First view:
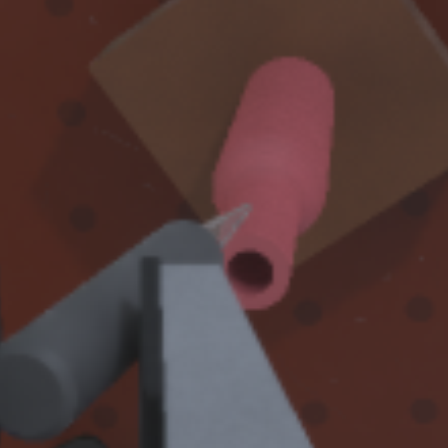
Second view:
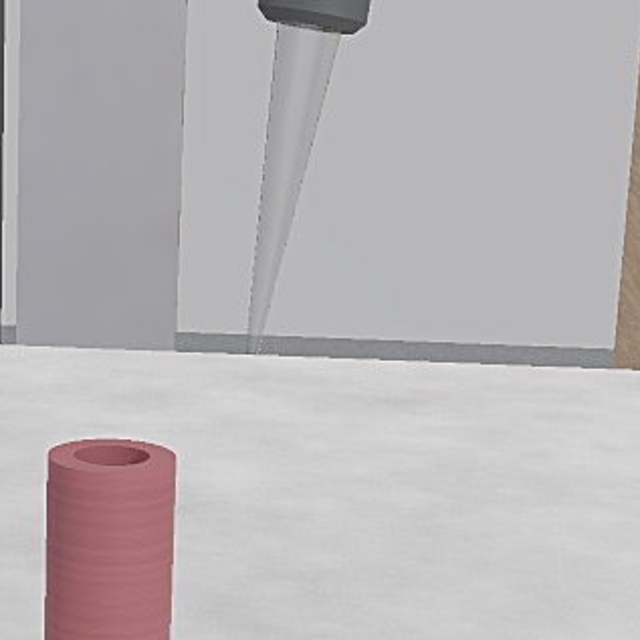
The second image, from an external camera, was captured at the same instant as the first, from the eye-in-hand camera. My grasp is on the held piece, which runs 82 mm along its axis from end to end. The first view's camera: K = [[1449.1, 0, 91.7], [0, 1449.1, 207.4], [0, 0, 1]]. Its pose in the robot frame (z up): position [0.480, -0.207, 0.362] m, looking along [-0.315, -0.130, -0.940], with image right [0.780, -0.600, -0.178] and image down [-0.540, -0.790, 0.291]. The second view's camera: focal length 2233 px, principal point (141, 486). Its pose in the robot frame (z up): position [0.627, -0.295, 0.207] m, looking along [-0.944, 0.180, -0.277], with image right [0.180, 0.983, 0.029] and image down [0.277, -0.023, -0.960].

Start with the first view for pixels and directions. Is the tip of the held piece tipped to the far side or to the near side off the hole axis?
far side
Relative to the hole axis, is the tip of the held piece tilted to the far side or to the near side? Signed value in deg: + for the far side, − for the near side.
+2
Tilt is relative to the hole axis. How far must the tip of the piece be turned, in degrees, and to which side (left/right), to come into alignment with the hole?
11 degrees, left
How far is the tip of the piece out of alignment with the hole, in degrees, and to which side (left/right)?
11 degrees, right
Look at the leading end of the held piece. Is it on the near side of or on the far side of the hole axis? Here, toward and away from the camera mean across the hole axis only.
near side
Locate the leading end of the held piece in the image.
(248, 206)
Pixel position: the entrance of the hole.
(249, 272)
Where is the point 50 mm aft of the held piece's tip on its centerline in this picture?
(134, 301)
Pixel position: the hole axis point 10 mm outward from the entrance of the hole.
(244, 295)
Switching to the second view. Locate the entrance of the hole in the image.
(112, 455)
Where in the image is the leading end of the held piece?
(251, 353)
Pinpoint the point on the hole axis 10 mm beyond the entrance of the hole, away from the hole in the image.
(114, 353)
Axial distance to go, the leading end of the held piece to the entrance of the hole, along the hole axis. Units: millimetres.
11.9 mm
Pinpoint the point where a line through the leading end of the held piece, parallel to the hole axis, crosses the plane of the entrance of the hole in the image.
(246, 478)
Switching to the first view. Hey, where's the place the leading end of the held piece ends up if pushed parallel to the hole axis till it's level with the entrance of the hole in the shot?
(254, 184)
